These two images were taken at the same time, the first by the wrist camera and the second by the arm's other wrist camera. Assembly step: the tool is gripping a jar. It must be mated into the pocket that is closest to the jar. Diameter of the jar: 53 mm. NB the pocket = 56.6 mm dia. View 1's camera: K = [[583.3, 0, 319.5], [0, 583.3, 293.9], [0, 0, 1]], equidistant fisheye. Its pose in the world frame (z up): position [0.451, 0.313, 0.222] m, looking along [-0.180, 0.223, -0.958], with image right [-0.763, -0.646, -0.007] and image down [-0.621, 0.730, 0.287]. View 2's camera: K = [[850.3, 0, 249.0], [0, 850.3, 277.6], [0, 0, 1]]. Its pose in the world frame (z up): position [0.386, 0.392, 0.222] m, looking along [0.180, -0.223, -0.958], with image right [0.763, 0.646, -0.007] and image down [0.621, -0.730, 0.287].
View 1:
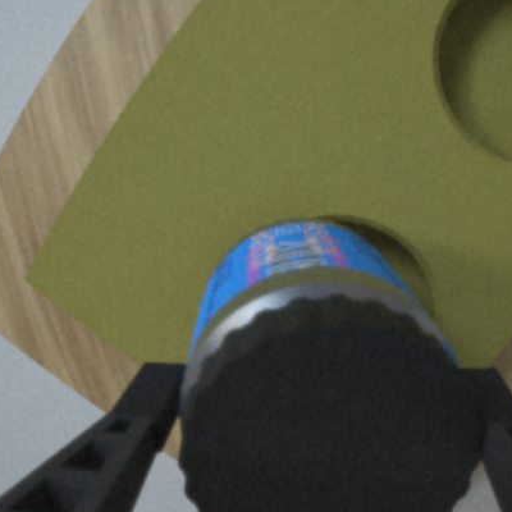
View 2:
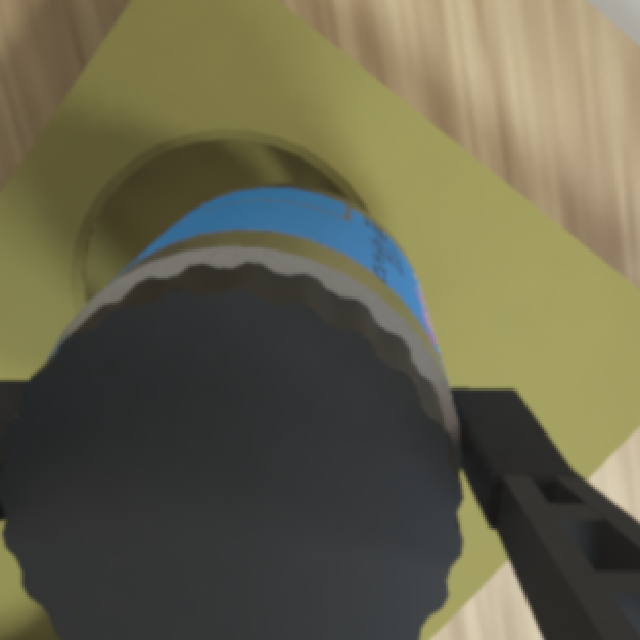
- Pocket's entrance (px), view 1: [336, 321]
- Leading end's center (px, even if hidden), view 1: [301, 313]
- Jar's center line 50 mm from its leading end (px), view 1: [321, 406]
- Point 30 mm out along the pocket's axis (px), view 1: [339, 363]
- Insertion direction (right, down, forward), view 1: [0.01, -0.29, 0.96]
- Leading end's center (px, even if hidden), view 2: [279, 323]
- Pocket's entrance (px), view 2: [228, 288]
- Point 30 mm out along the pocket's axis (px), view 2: [222, 345]
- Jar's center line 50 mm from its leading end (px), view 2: [245, 438]
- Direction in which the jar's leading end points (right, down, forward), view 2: [0.12, -0.24, 0.96]
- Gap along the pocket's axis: 6.7 mm
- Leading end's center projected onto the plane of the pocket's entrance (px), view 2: [278, 311]
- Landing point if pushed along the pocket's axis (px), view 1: [302, 305]
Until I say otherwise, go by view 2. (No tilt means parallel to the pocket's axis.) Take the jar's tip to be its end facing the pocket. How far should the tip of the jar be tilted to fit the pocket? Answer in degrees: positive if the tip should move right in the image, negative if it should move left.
-6.6°
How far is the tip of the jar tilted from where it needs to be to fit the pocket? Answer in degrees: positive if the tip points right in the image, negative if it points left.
+6.6°
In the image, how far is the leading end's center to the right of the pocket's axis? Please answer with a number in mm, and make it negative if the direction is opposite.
9.7
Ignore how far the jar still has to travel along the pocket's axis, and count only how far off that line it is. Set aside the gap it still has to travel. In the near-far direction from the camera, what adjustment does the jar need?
Move it nearer the camera.
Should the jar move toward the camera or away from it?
toward
